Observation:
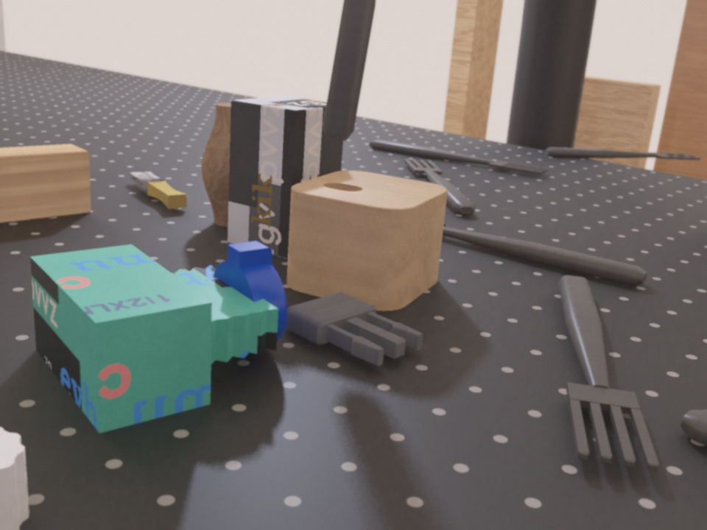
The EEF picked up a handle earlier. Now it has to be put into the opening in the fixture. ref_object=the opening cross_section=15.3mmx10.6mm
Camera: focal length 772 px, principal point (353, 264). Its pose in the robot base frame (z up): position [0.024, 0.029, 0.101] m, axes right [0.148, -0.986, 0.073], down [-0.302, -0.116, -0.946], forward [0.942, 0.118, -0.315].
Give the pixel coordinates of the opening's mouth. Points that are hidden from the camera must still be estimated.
(342, 187)
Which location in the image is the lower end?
(336, 139)
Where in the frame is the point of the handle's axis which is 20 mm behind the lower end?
(345, 84)
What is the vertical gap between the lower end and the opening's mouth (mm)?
17.2
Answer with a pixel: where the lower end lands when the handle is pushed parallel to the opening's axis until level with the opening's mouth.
(333, 185)
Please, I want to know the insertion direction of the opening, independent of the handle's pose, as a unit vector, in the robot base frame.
[0.00, 0.00, -1.00]
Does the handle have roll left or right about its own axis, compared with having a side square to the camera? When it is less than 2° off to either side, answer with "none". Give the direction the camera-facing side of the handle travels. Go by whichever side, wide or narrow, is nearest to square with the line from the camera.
left
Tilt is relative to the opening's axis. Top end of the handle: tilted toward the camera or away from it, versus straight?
Away
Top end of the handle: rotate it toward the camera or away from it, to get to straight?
Toward
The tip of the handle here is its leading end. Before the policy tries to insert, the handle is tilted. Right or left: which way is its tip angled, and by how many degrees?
Left, 6 degrees
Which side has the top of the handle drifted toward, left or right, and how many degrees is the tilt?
Right, 6°
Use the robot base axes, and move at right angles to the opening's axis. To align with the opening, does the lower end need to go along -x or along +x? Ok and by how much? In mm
1.3 mm -x
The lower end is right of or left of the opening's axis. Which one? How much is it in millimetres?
3.6 mm left
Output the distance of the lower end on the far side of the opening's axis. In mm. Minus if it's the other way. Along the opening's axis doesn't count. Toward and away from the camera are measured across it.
1.8
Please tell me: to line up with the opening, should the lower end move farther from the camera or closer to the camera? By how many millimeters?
1.8 mm closer
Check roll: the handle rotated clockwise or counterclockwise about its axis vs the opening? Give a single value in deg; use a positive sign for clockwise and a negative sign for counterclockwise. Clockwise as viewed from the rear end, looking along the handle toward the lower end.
-13
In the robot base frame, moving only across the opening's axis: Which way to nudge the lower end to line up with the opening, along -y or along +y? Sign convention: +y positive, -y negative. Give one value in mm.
-3.8
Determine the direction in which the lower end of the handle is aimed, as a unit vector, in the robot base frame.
[-0.17, 0.08, -0.98]
